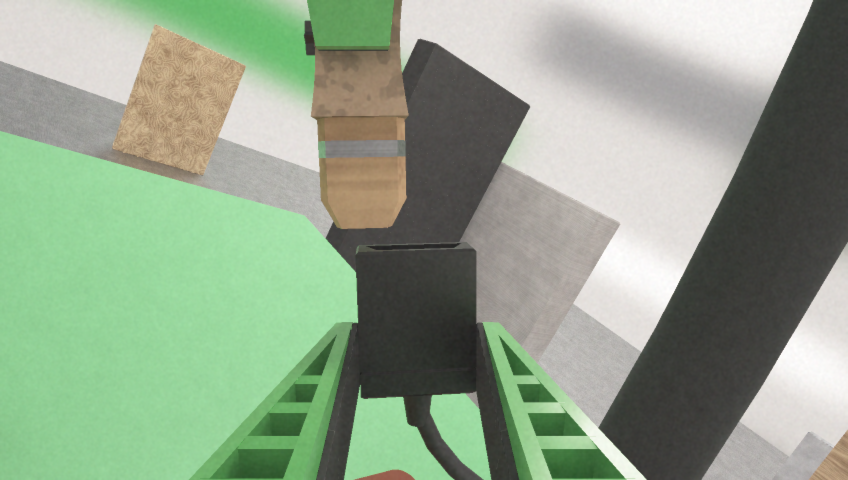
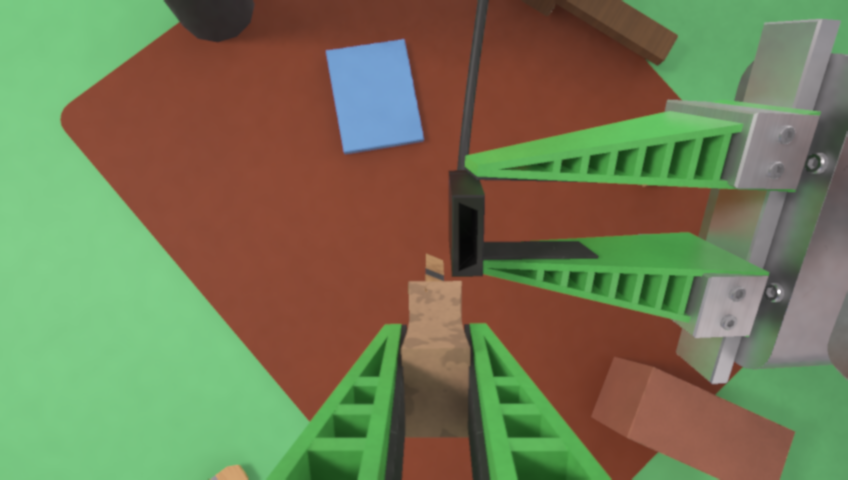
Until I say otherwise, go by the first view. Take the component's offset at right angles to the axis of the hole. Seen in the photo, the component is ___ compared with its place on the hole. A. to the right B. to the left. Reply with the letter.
B
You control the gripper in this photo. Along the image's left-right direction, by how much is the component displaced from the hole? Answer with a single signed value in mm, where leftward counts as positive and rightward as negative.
+8 mm
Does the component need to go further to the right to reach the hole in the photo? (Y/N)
Y
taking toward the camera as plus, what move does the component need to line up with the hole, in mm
+7 mm
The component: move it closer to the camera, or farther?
Closer
